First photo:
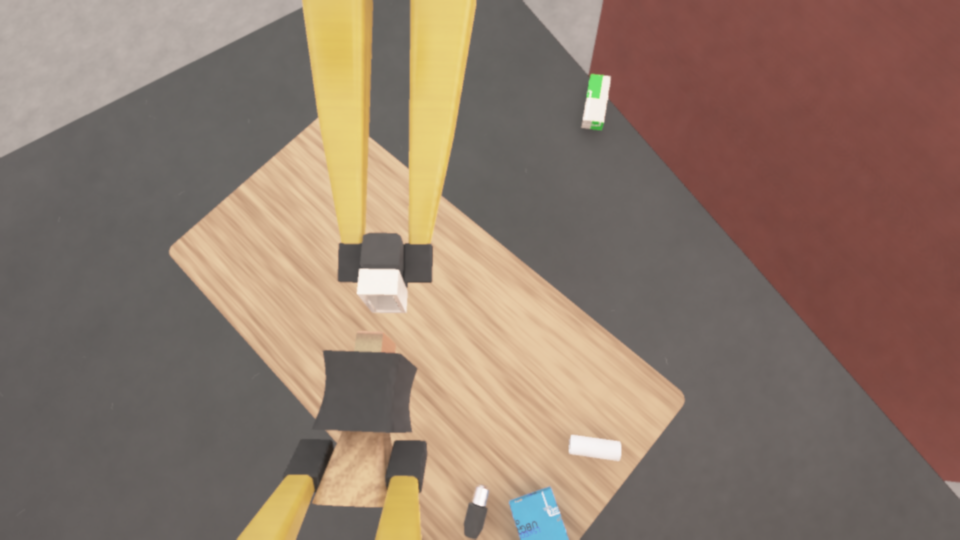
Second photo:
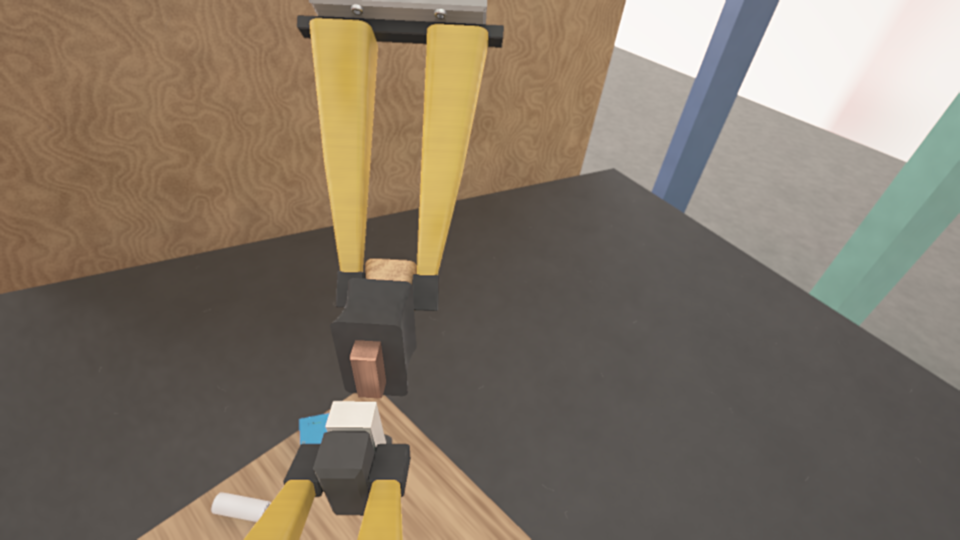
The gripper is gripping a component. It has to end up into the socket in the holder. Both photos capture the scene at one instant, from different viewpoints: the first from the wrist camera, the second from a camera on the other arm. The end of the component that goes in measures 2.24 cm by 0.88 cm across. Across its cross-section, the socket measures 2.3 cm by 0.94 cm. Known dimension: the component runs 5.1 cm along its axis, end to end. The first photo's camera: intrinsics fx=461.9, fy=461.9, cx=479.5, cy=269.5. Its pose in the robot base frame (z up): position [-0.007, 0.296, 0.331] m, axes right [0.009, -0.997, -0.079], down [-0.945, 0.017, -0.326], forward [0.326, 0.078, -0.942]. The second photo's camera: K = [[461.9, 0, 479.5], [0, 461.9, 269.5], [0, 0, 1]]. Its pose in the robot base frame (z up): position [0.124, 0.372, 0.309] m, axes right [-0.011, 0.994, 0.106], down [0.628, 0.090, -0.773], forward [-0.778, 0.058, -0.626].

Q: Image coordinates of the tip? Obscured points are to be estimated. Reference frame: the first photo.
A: (377, 337)

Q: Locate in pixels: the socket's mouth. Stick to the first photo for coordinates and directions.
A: (383, 304)

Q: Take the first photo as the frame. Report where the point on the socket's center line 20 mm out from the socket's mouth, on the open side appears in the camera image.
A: (379, 358)

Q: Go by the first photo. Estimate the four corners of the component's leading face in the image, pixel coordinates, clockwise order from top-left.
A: (357, 330), (383, 331), (395, 343), (372, 342)

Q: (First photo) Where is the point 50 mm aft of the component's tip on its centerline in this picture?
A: (359, 494)

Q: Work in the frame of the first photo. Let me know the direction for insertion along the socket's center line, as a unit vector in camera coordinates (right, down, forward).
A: [0.01, -0.95, 0.33]

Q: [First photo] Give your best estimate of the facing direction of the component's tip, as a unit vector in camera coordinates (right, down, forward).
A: [0.04, -0.94, 0.33]

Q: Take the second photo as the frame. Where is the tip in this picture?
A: (366, 379)

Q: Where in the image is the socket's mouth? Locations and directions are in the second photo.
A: (361, 425)

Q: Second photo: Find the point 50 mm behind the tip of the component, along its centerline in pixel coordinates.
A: (393, 286)

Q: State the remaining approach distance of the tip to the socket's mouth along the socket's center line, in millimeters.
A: 13.9 mm

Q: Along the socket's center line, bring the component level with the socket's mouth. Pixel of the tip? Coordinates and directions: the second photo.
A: (357, 414)

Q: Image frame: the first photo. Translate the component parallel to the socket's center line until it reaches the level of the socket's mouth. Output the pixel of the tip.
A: (380, 299)

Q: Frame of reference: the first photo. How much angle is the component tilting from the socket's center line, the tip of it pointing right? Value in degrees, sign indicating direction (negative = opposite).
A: 1.7

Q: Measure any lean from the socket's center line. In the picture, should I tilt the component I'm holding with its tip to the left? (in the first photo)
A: Yes

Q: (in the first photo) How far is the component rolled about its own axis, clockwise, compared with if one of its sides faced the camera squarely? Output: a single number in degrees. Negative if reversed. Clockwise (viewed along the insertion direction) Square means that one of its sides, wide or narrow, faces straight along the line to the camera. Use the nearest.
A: -13.8

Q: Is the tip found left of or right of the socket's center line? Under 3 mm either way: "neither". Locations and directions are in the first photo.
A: neither

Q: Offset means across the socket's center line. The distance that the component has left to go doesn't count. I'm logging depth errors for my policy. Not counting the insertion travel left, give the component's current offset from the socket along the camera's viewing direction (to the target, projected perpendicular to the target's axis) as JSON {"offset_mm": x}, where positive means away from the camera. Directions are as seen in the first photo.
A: {"offset_mm": -6.8}

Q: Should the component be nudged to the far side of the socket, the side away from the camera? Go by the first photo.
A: Yes

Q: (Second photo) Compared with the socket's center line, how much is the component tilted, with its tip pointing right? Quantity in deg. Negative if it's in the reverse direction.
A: -1.6

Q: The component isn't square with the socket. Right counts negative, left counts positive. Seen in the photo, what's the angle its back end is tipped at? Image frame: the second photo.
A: -1.6°

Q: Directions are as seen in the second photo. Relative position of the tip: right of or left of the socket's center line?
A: left

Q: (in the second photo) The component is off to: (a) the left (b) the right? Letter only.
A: a
